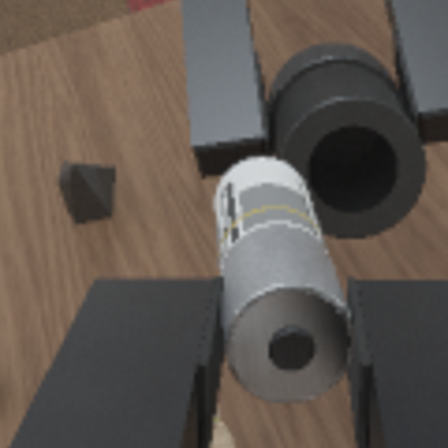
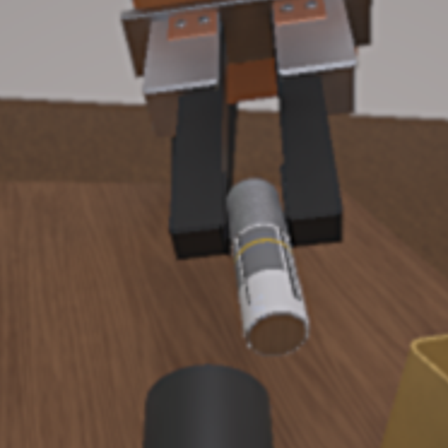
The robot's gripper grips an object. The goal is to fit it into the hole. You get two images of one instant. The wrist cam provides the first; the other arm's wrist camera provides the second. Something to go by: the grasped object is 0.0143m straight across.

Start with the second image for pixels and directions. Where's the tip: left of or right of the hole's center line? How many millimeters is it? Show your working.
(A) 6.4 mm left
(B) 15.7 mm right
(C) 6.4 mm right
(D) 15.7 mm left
Tip at (277, 335), hole at (207, 404)
Gap along the axis ≈ 17.2 mm
Pushed straight in, it lands at (283, 396)
Its miss has a component of 76.3 px right
Scale that way ≈ 4.87 px/mm
Offset = 76.3 / 4.87 = 15.7 mm
=> B
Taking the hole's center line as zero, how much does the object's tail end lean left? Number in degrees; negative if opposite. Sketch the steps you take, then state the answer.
Tip at (277, 335)
50 mm back along its center line: (252, 202)
If it were straight, that would be at (263, 199)
The difference has a component of 11.5 px left
At about 3.76 px/mm, that's 11.5 / 3.76 = 3.1 mm
Its tail end leans asin(3.1 / 50) = 4° that way, so its tip points right
=> 4
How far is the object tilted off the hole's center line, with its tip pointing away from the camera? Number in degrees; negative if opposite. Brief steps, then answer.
Tip at (277, 335)
50 mm back along its center line: (252, 202)
If it were straight, that would be at (263, 199)
The difference has a component of 2.3 px farther from the camera
At about 3.24 px/mm, that's 2.3 / 3.24 = 0.7 mm
Its tail end leans asin(0.7 / 50) = 1° that way, so its tip points closer to the camera
=> -1
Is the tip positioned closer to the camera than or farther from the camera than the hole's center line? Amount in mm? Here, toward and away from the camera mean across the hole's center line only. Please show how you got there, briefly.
The second image: tip at (277, 335), hole at (207, 404)
The first image: tip at (261, 201), hole at (353, 169)
Let g be the gap along the axis, d the offset away from the second image's camera, and s the offset to the right in the second image
s ≈ 15.7 mm
In the second image it looks 15.0 mm out along the axis: 0.79 g - 0.62 d + 0.05 s = 15.0
In the first image it looks 0.3 mm out along the axis: 0.29 g + 0.93 d - 0.23 s = 0.3
Solving: g = 17.1 mm, d = -1.1 mm
=> 1.1 mm closer
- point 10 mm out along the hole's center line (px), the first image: (358, 186)
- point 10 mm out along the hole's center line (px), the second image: (207, 367)
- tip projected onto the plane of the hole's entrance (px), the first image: (261, 170)
